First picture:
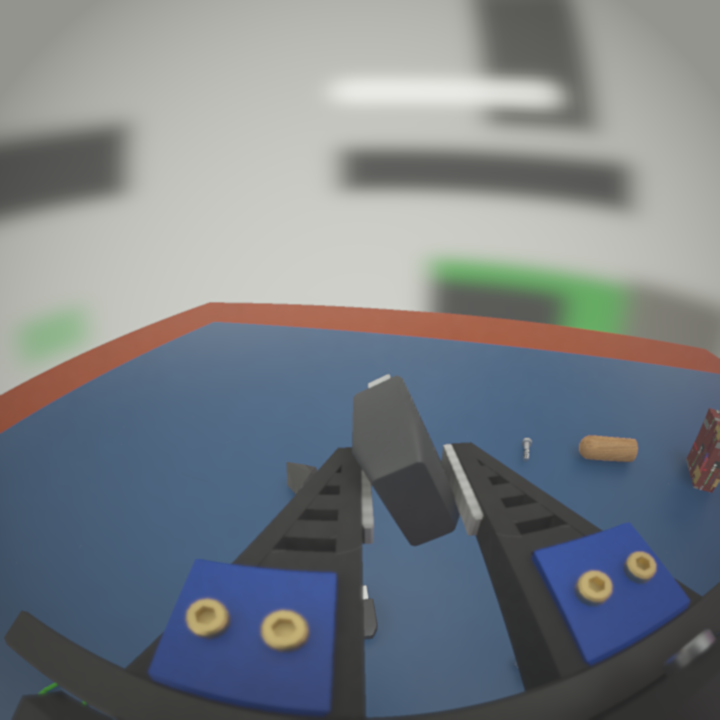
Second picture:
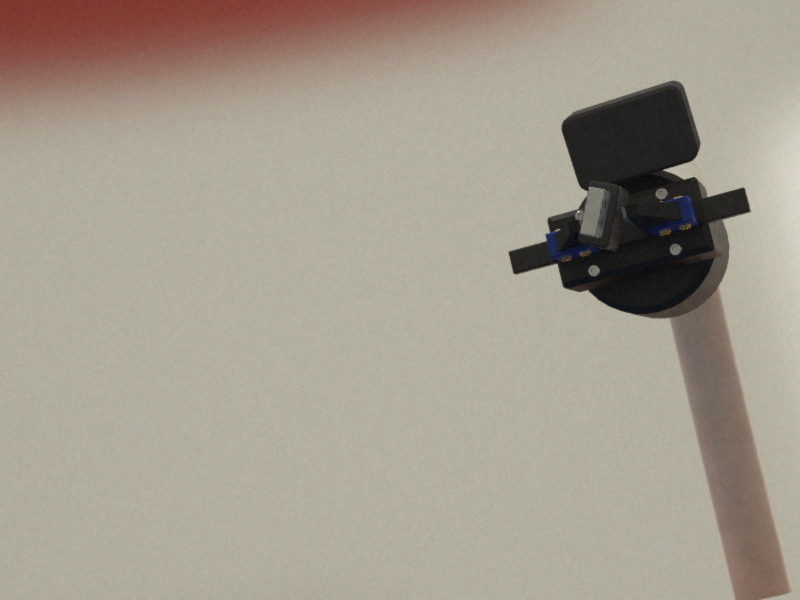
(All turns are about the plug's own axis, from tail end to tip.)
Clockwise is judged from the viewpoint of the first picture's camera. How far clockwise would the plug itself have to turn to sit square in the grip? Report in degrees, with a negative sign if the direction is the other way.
26
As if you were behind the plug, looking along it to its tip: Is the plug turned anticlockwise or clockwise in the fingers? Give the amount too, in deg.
26° anticlockwise
